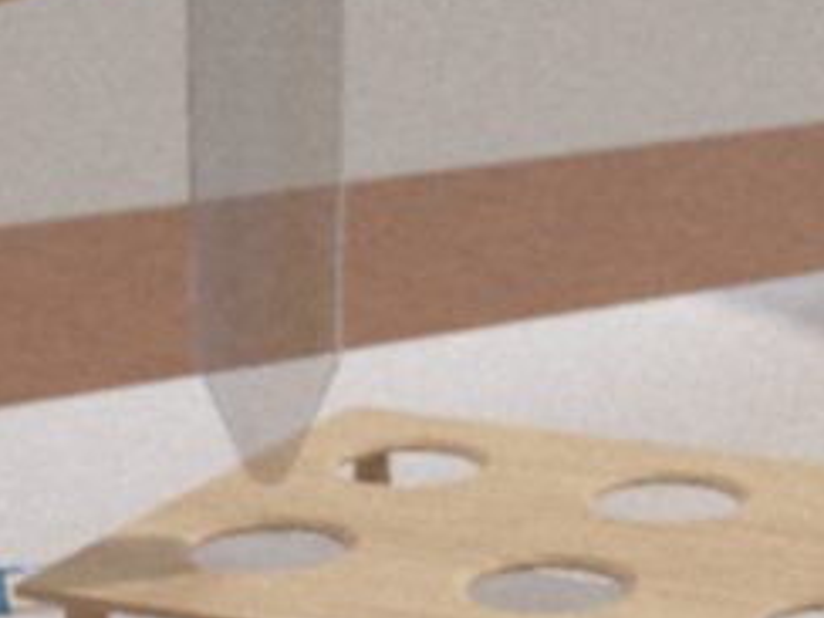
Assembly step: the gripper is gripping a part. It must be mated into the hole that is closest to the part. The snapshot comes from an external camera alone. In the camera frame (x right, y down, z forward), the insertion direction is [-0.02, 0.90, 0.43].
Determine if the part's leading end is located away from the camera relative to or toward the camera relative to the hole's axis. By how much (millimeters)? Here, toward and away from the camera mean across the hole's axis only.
0 mm
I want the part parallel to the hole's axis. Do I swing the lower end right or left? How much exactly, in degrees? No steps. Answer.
3 degrees right
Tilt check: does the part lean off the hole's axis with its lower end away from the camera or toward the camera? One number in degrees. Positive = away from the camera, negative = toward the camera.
5
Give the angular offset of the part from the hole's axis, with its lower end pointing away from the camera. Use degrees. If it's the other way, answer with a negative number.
5
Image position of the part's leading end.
(267, 478)
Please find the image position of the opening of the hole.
(268, 543)
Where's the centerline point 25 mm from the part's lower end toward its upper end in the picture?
(266, 264)
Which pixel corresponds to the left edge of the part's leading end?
(249, 478)
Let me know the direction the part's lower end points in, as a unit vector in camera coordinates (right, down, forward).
[-0.09, 0.86, 0.50]
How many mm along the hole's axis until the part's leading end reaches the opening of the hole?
8 mm
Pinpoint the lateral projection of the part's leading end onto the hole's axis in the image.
(264, 477)
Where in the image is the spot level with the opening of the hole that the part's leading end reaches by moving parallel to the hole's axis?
(272, 544)
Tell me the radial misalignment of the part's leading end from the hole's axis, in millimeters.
1
